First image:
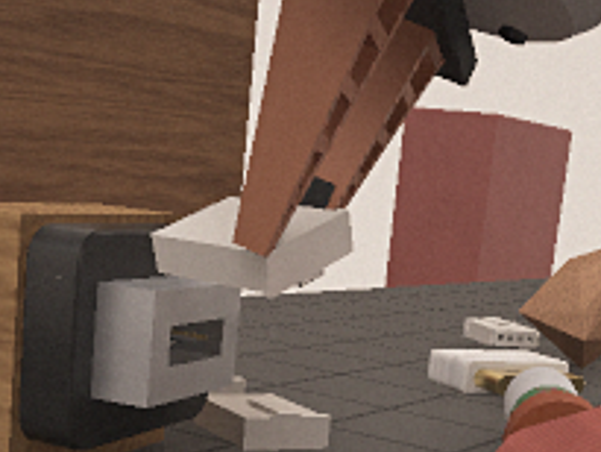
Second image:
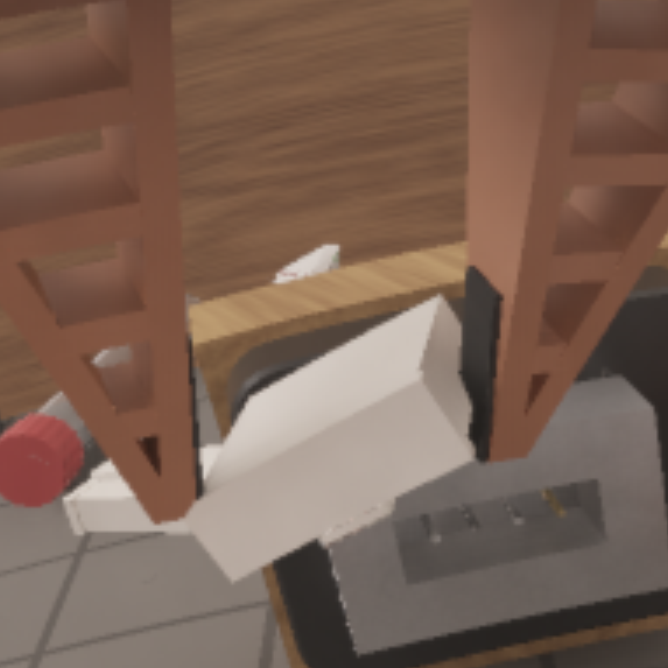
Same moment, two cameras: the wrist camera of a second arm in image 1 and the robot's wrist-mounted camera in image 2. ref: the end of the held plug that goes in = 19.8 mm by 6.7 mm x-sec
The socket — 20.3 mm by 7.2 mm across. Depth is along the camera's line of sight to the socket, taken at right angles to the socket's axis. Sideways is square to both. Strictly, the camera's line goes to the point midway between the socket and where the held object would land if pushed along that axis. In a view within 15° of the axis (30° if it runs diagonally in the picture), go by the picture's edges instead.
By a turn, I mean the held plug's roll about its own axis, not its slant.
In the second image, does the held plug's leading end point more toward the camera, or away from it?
away

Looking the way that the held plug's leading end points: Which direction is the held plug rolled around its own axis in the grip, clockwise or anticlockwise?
anticlockwise

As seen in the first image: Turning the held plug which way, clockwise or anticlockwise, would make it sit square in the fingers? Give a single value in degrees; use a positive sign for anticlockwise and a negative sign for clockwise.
-29

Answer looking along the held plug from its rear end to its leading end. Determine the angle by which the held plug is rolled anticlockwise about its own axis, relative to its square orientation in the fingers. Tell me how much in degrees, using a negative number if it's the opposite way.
29

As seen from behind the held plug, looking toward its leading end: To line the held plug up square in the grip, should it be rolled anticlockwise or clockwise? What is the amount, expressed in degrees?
29 degrees clockwise
